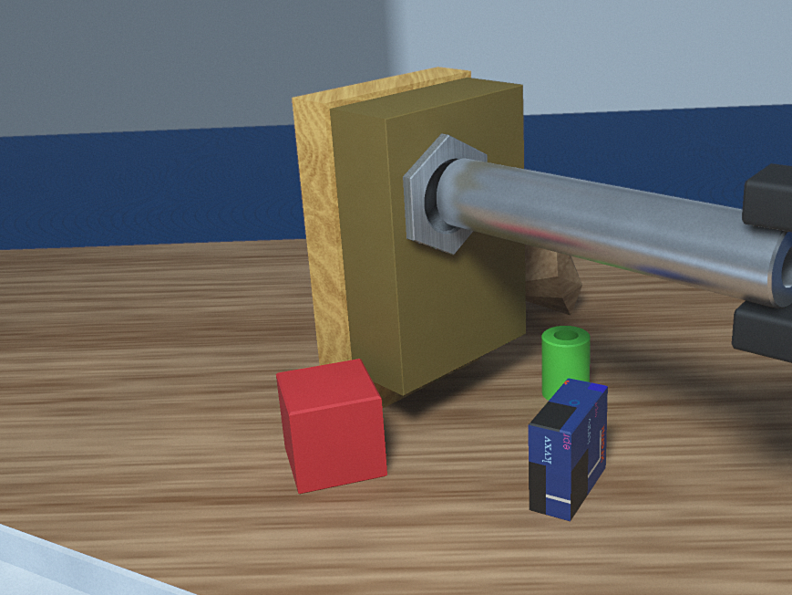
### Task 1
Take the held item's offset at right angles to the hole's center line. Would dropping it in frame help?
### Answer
Yes
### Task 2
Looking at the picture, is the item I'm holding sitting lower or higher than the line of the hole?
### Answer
higher
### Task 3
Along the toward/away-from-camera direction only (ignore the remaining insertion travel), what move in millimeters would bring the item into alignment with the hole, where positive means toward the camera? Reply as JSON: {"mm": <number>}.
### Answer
{"mm": 2}
